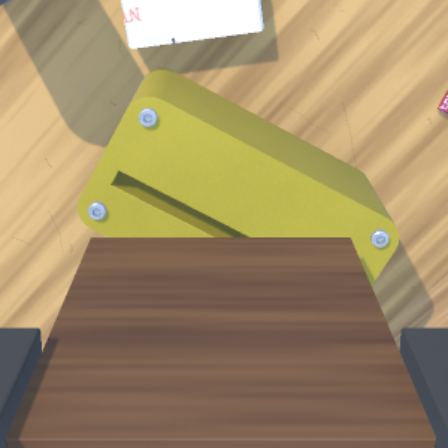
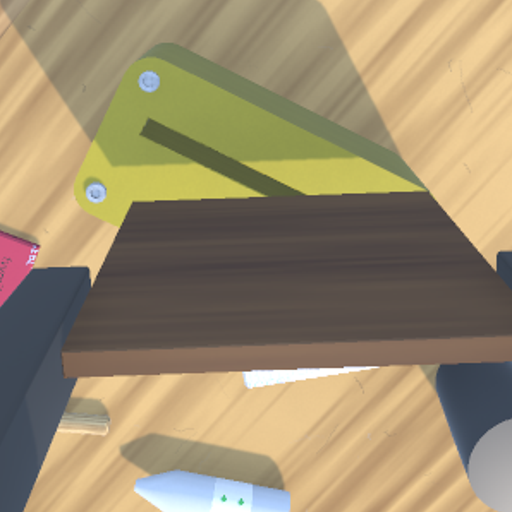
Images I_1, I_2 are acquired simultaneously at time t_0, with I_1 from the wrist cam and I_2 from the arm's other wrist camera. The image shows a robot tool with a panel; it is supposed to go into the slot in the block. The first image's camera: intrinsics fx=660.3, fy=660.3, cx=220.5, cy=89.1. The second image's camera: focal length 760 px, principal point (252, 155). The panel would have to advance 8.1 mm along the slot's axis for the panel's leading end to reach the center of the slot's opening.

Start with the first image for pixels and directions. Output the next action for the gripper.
Roll the panel 29° clockwise, as seen from its tail end. Move the panel 1.3 mm right and 1.2 mm away from the camera. Then slide it straight in.
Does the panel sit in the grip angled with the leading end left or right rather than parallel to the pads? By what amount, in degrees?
0°
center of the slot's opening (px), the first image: (225, 234)
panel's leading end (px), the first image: (220, 244)
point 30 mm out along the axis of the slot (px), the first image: (226, 297)
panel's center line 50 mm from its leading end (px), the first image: (220, 378)
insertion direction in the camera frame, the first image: [0.00, -0.23, 0.97]
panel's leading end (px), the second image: (280, 204)
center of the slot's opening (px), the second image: (272, 188)
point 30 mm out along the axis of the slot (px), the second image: (278, 233)
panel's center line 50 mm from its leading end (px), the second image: (296, 303)
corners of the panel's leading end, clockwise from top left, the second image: (132, 201), (427, 190), (427, 207), (133, 218)
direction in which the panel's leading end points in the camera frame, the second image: [-0.01, -0.24, 0.97]
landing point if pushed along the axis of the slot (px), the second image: (278, 193)
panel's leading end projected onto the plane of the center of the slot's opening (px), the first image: (220, 230)
